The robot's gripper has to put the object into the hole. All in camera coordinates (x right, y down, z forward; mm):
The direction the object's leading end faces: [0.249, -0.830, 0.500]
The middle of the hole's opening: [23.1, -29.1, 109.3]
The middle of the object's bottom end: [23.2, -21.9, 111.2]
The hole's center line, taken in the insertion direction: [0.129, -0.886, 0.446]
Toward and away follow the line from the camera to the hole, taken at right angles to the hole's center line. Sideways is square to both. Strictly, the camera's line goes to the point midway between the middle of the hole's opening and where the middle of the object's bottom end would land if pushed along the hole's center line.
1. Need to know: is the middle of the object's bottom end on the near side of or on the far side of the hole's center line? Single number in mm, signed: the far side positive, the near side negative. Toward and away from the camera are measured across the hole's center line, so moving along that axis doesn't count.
5.0

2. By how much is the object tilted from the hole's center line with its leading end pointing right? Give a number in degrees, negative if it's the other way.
6

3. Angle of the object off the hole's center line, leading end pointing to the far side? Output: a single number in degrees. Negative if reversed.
5
